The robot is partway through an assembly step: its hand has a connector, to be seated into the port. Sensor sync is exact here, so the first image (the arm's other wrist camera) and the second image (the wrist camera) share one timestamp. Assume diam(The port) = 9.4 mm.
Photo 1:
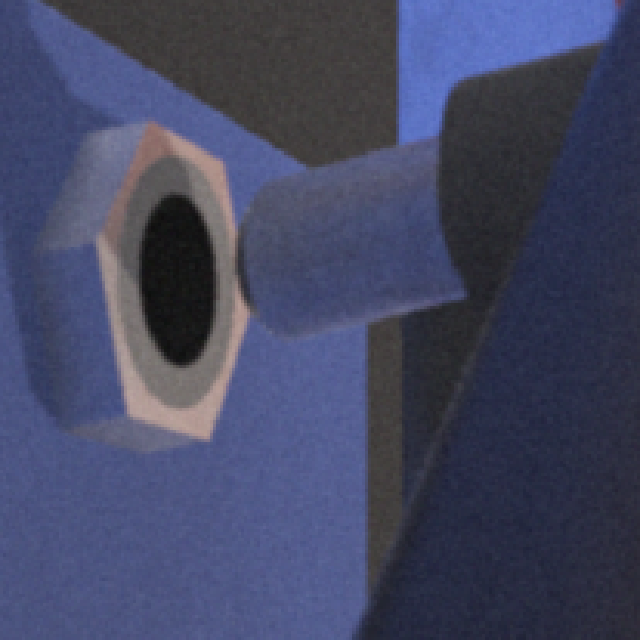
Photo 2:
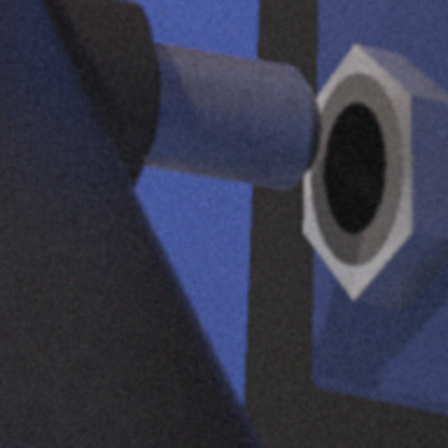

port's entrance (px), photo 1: (179, 278)
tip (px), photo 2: (302, 129)
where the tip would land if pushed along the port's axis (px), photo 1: (195, 279)

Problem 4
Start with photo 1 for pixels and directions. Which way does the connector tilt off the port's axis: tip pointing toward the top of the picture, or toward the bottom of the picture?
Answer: down
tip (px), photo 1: (260, 265)
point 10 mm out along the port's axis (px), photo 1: (346, 242)

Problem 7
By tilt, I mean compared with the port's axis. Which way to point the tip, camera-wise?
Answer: Toward the camera.
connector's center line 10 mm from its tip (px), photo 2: (174, 107)

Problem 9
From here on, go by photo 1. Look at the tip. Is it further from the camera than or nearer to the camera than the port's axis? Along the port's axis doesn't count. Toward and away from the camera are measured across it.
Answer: further

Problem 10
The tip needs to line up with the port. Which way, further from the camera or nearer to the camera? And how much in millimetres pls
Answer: 1.9 mm nearer
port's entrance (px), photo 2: (354, 167)
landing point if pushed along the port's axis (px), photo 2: (352, 140)
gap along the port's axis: 4.0 mm
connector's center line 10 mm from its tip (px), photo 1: (423, 222)

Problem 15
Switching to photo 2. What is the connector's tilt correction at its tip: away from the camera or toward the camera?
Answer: The tip needs 1.6° away from the camera.
